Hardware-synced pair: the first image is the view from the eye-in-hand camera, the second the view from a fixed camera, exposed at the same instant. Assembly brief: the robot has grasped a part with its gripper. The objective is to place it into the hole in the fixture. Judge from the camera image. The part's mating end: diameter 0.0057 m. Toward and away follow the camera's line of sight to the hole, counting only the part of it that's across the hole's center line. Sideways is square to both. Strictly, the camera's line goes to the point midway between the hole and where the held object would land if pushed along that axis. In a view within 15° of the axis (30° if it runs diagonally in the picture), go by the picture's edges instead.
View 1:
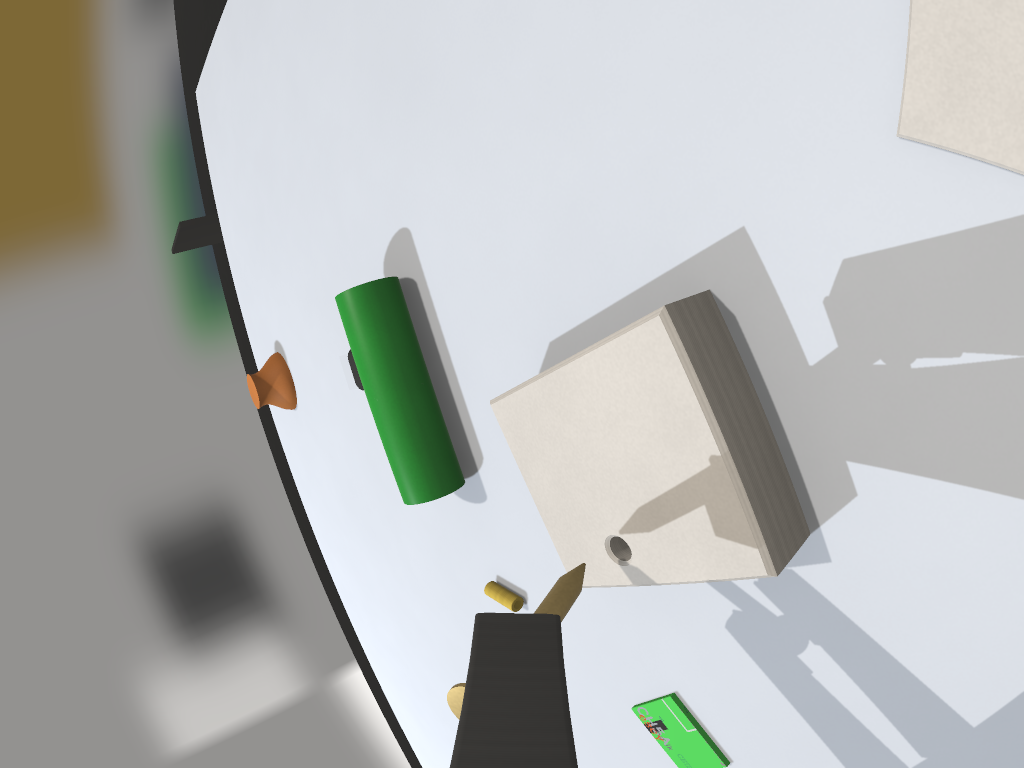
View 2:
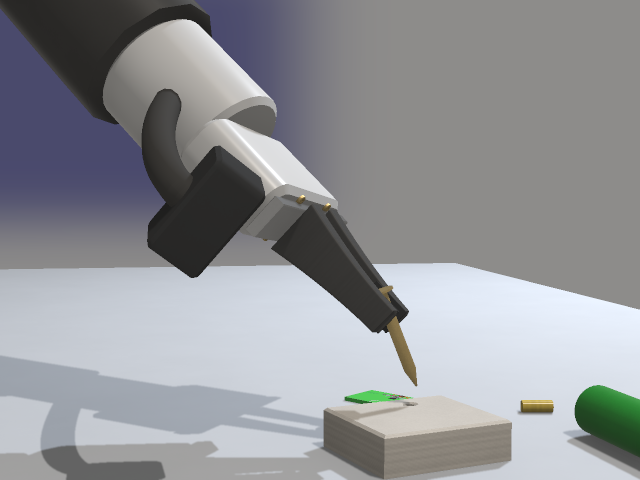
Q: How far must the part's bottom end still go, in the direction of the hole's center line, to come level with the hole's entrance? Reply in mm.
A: 8.2 mm
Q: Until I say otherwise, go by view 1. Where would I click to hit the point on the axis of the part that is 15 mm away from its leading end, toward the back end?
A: (557, 603)
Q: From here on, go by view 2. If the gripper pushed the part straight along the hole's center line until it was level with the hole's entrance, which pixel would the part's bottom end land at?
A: (416, 403)
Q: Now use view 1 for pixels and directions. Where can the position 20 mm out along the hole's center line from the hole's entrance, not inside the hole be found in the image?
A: (557, 594)
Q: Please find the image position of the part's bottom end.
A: (584, 564)
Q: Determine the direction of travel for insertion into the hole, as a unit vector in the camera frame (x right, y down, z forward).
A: [0.74, -0.30, 0.60]
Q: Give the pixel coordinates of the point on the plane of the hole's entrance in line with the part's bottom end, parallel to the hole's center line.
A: (607, 547)
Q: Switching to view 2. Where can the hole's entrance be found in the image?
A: (409, 403)
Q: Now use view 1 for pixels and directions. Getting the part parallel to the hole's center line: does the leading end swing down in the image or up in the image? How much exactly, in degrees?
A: Down, 14°
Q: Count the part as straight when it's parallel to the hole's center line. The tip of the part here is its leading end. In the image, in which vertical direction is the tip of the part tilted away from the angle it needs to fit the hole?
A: Up
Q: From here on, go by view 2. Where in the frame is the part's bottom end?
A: (416, 386)
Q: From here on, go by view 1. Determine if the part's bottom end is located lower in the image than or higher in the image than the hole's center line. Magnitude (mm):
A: Higher, 2.1 mm
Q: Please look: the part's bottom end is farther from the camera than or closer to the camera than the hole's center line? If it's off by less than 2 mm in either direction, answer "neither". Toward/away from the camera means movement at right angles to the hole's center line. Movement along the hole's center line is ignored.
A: Farther
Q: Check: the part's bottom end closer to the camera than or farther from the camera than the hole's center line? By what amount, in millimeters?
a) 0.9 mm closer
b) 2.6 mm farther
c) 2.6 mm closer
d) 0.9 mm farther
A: b
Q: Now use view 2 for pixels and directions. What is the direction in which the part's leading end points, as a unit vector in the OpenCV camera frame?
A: [0.36, 0.93, 0.09]
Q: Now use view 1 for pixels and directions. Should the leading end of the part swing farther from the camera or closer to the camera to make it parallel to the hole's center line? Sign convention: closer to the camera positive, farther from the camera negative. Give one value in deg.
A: +17
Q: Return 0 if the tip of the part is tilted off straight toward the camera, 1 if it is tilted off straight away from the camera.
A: 1
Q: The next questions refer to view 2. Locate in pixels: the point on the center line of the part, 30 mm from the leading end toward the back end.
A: (393, 326)
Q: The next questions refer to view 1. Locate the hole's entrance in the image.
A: (618, 550)
